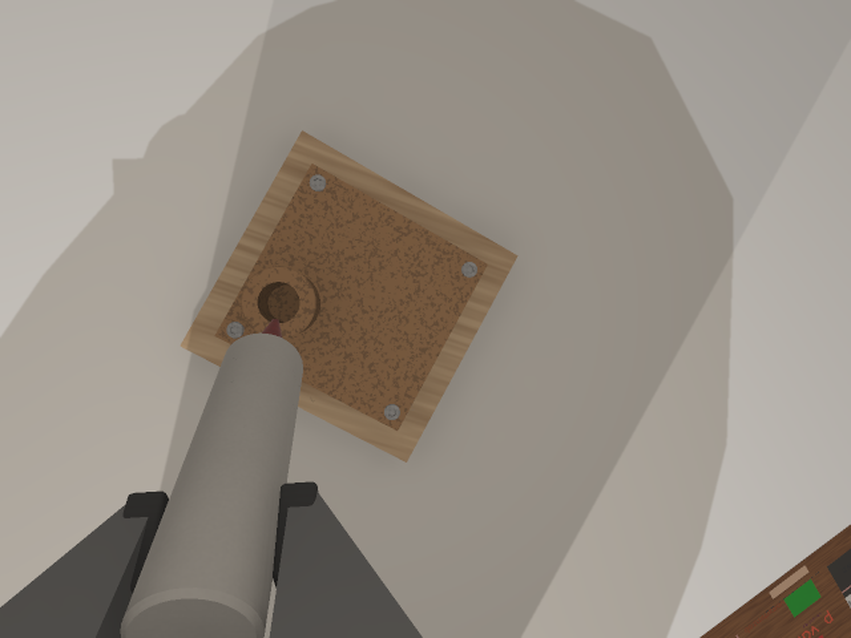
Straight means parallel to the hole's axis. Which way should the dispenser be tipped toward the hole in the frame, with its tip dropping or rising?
dropping
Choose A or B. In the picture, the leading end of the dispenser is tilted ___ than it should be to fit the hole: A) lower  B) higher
B
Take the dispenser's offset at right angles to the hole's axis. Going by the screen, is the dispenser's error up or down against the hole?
The error is down on the screen.
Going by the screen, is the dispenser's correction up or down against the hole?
The correction is up on the screen.
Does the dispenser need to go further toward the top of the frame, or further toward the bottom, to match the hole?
Further toward the top
